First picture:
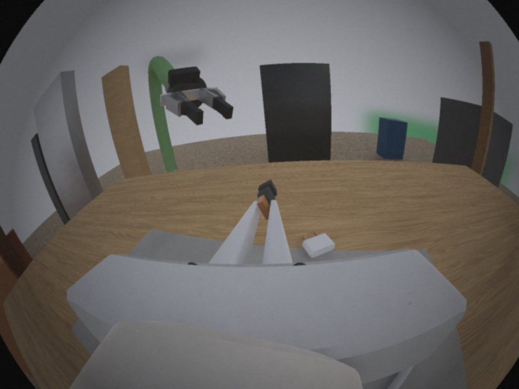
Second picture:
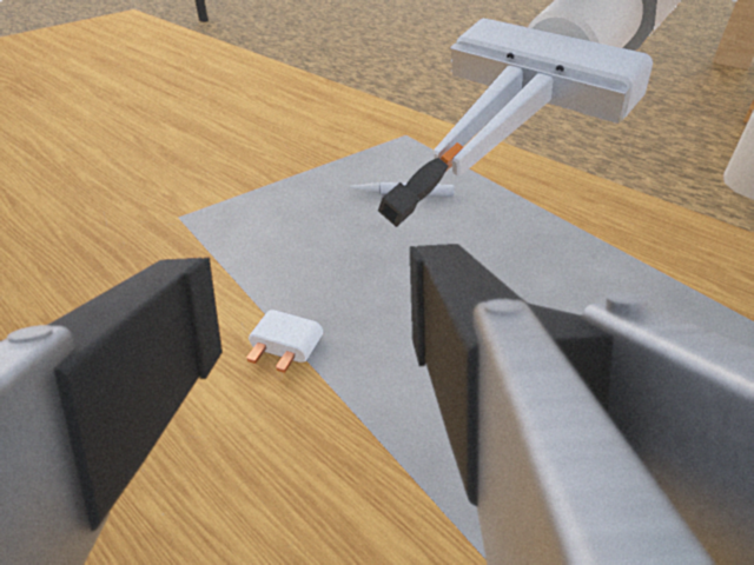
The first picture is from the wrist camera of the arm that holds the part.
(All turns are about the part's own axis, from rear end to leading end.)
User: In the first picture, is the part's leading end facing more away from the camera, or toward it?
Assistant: away

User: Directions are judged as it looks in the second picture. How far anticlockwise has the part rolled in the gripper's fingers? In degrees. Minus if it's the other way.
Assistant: -24

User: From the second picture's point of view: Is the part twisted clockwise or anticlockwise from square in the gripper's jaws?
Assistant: clockwise
